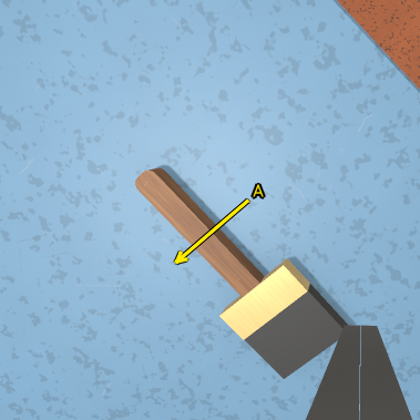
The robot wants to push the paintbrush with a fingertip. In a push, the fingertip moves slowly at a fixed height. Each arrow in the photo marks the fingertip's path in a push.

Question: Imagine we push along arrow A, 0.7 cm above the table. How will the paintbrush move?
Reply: It slides, and turns counterclockwise by about 25° (seen from above).
